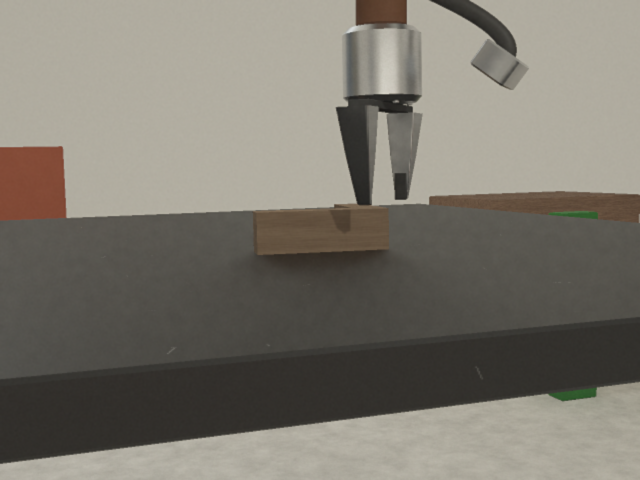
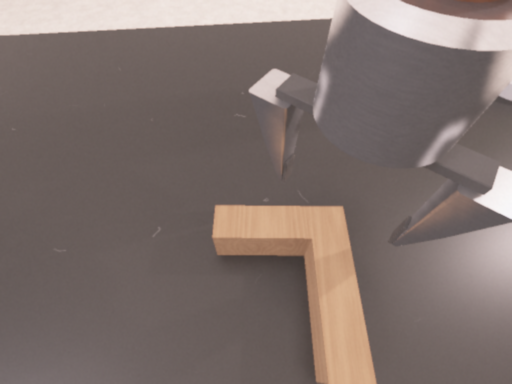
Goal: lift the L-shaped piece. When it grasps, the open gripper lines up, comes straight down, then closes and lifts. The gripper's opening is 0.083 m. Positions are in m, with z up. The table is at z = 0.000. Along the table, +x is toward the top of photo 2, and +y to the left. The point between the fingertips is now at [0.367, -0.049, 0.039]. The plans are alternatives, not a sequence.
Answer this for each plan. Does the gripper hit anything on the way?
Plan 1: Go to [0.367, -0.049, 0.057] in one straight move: No.
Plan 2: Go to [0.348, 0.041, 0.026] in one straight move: Yes.
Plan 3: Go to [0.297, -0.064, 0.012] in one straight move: Yes.
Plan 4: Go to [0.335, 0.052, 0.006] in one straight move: Yes.
